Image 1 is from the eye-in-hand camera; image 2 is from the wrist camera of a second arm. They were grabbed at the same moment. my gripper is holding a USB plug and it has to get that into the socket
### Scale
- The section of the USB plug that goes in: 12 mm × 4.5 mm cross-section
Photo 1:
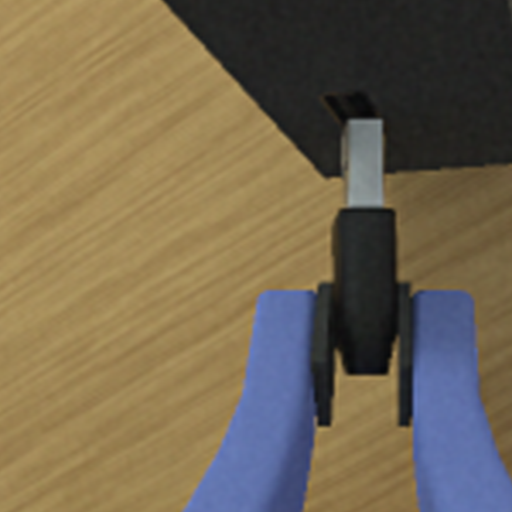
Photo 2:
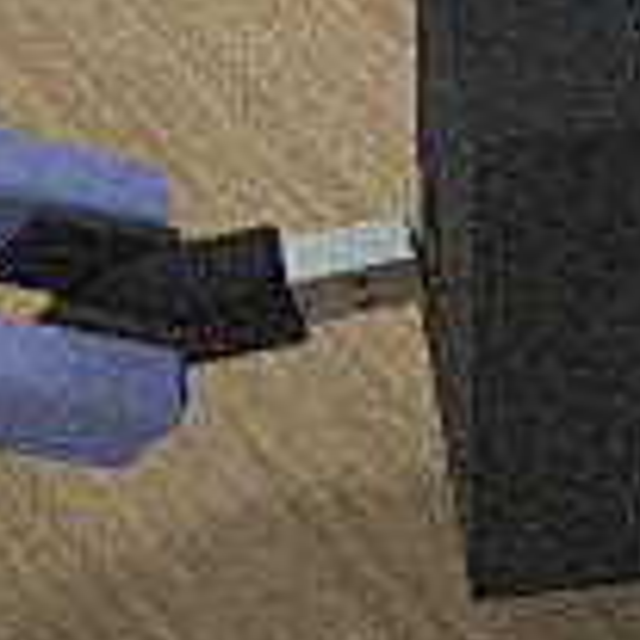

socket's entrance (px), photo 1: [354, 113]
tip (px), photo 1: [361, 127]
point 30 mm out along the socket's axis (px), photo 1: [350, 335]
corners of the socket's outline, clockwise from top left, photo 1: [321, 95], [361, 91], [385, 129], [349, 132]
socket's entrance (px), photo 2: [434, 238]
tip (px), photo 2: [420, 256]
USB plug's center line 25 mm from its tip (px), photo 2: [154, 312]
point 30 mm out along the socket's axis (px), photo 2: [105, 273]
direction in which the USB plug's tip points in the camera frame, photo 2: [0.98, -0.21, -0.01]
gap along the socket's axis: 1.4 mm
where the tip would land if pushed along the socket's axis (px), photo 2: [435, 254]
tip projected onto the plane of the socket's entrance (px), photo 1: [361, 118]
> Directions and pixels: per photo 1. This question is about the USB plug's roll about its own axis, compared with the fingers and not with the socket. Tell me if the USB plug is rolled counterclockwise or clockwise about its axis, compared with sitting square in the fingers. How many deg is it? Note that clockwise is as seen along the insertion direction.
clockwise, 8°
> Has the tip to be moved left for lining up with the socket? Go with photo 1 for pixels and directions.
yes
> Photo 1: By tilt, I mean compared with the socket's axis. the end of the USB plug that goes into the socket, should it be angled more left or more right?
right
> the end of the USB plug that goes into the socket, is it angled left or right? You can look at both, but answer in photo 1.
left
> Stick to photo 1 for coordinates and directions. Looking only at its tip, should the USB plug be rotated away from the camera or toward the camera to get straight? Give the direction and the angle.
Away from the camera, 10°
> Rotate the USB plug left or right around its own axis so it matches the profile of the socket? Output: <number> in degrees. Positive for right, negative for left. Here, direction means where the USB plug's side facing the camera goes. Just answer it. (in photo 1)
-21
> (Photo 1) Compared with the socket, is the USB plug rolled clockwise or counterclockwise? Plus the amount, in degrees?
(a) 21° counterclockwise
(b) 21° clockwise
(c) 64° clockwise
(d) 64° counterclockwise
b
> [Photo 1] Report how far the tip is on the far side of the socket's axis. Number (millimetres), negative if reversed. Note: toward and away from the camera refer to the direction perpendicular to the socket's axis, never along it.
1.6
